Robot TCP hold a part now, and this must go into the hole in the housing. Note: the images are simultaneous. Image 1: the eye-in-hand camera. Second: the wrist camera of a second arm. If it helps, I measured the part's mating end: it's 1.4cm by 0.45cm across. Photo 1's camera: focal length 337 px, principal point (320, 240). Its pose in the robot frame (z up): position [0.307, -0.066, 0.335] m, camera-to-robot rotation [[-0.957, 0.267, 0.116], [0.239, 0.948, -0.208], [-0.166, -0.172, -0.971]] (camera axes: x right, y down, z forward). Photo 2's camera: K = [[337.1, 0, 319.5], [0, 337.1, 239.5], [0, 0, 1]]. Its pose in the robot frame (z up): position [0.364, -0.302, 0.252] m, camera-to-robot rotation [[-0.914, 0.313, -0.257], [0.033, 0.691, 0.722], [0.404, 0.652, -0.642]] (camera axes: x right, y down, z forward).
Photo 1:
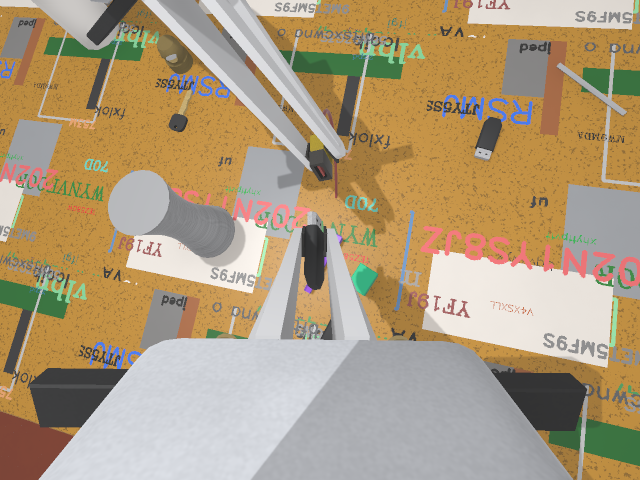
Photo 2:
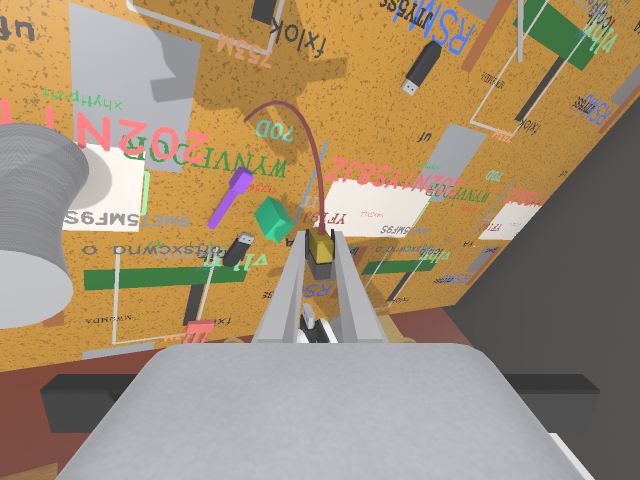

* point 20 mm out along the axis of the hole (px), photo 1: (321, 200)
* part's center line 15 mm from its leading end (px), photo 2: (308, 328)
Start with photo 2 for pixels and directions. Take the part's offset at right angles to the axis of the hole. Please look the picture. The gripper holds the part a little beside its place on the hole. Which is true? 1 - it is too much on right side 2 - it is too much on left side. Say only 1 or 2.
2
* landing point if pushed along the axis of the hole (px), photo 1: (315, 173)
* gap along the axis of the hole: 29.9 mm
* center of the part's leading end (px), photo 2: (309, 310)
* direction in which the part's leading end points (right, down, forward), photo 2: [0.07, -0.87, -0.49]
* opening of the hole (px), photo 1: (321, 172)
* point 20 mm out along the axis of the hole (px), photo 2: (316, 297)
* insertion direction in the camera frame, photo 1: [0.01, -0.92, 0.39]
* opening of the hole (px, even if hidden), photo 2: (318, 270)
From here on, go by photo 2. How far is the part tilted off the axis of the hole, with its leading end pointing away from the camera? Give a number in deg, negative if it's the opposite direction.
0
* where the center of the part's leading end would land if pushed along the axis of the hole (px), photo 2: (312, 270)
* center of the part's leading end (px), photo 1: (315, 216)
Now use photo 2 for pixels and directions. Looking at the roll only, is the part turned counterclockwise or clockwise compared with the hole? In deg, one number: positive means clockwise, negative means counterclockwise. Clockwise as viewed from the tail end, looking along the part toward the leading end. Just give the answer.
+2
